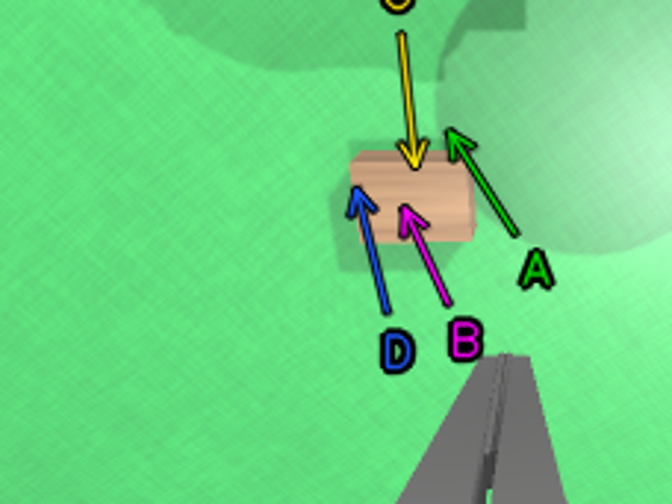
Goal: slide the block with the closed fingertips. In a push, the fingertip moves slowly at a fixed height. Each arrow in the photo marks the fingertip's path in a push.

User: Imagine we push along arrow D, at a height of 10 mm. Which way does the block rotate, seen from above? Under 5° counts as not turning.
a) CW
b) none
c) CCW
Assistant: a
